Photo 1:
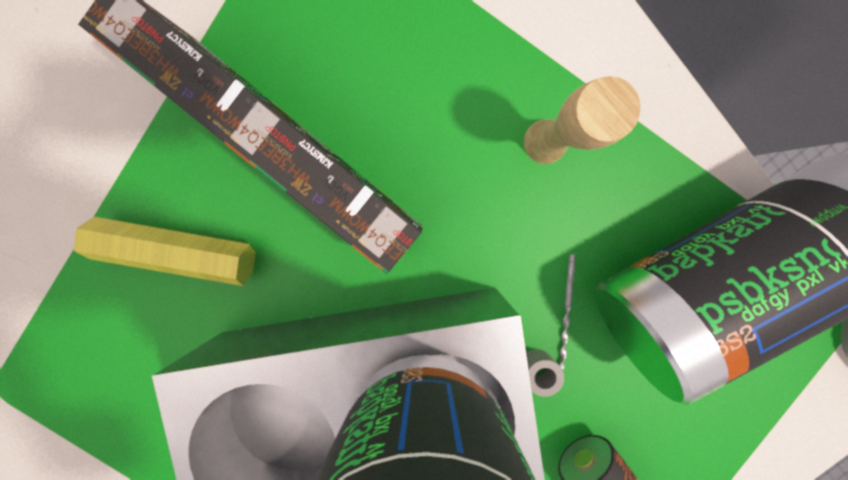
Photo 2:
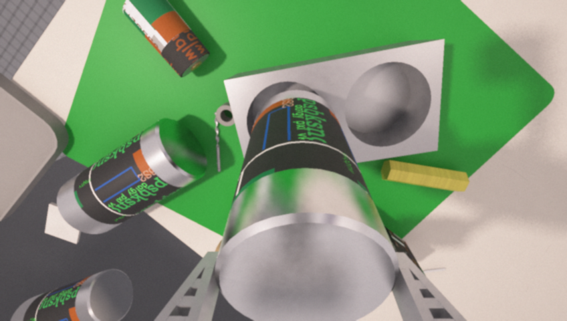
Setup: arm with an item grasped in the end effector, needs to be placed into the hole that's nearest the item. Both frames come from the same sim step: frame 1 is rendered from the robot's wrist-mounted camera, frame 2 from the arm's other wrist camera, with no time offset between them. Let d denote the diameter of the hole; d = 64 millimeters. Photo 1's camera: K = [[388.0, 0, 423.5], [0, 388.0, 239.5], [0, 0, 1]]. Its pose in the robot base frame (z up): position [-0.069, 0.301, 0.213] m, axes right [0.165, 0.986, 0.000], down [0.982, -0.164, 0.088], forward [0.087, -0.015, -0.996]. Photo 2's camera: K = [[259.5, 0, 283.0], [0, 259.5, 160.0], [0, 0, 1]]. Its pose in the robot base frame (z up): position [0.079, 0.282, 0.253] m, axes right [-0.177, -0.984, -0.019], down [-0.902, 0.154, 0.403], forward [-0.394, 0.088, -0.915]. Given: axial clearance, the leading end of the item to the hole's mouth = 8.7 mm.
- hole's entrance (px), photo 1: (440, 427)
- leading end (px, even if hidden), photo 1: (425, 433)
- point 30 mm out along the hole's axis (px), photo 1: (443, 477)
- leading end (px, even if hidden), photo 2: (295, 130)
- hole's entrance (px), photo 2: (287, 123)
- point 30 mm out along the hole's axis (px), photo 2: (287, 136)
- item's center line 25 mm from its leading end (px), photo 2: (296, 146)
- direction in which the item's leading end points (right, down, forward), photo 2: [0.01, -0.52, 0.86]
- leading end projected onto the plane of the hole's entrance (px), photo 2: (295, 127)
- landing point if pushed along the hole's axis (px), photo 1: (425, 421)
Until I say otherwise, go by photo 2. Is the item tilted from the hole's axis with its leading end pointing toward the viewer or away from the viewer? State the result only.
toward
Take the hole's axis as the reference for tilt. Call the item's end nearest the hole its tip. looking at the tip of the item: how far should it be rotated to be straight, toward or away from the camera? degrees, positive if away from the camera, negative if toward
+7°
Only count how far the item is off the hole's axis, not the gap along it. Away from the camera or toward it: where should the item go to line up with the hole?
Toward it
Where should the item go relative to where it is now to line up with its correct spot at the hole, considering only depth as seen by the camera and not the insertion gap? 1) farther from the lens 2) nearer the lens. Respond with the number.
2
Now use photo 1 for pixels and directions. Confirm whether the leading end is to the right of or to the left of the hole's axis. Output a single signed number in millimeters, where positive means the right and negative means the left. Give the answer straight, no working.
-6
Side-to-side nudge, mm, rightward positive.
6 mm
